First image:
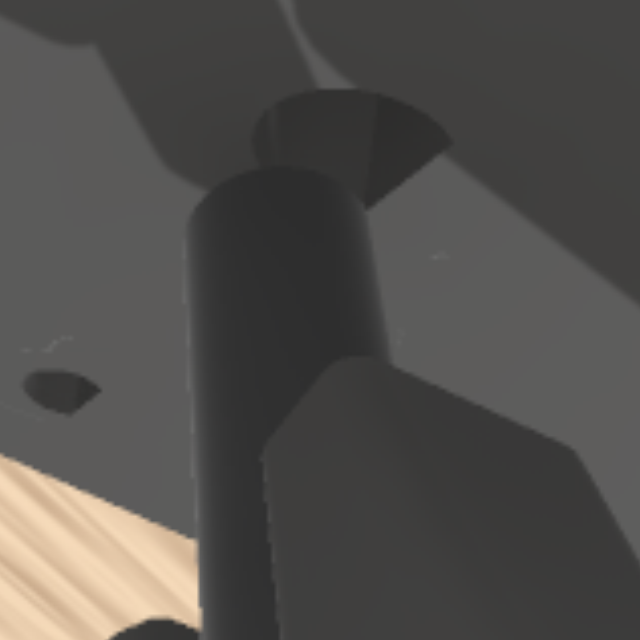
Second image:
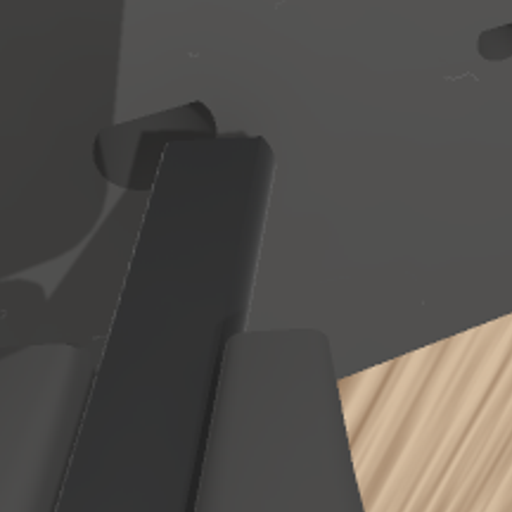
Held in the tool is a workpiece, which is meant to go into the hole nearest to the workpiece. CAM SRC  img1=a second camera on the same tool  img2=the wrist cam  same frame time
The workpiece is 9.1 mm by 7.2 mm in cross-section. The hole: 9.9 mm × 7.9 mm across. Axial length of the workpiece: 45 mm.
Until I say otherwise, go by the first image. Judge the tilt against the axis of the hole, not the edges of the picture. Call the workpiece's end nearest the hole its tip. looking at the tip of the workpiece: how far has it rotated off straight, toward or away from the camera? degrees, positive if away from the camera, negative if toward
+19°
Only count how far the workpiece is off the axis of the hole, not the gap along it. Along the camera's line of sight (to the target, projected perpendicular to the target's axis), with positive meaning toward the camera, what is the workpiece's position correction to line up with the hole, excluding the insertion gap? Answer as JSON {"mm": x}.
{"mm": 3.5}
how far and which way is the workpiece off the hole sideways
3.0 mm left
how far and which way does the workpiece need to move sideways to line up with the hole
3.0 mm right
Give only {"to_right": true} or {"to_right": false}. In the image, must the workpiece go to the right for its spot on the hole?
{"to_right": true}
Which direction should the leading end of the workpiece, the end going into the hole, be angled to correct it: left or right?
right
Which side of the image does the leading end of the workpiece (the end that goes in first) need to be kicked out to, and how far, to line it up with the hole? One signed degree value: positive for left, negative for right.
-10°
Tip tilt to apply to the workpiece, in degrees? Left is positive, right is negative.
-10°
